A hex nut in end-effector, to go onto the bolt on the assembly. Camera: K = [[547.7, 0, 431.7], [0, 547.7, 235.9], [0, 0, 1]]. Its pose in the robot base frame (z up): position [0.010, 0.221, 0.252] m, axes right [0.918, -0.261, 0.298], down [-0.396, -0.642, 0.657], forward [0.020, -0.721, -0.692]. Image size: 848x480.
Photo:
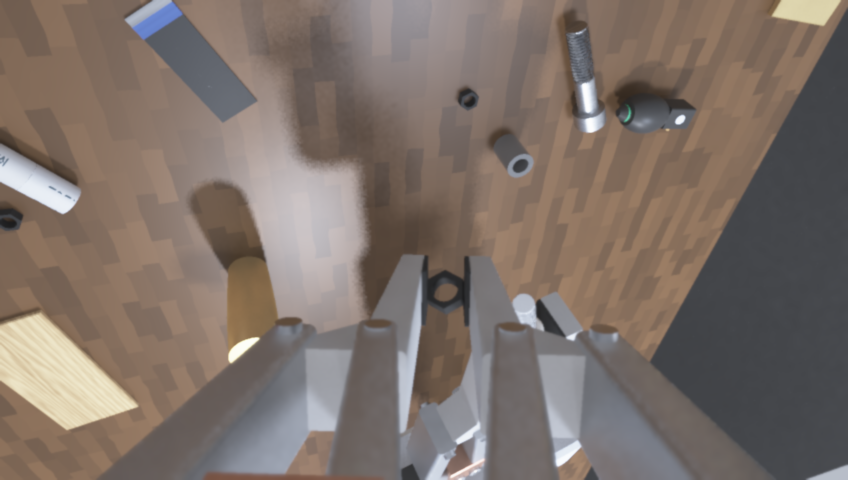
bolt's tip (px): [523, 303]
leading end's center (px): [447, 295]
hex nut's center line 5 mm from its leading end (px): [444, 289]
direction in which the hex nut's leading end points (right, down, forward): [0.16, 0.44, 0.88]
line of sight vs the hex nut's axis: 22 degrees
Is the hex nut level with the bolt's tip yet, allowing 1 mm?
yes
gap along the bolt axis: 0.4 mm
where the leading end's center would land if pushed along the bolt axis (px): [447, 296]
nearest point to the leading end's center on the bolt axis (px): [523, 302]
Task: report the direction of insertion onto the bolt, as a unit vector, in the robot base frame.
[0.00, -0.97, -0.22]
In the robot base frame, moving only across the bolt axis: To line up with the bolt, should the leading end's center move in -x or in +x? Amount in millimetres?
17.7 mm +x
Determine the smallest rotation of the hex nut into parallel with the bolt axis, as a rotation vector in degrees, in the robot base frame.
[-3, 0, 1]
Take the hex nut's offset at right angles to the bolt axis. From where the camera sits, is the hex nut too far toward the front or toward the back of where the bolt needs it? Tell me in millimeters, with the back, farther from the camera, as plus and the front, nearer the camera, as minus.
+7.8 mm
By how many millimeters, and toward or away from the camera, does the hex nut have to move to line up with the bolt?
7.8 mm toward the camera.
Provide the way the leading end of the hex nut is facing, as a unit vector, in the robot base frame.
[-0.01, -0.96, -0.27]
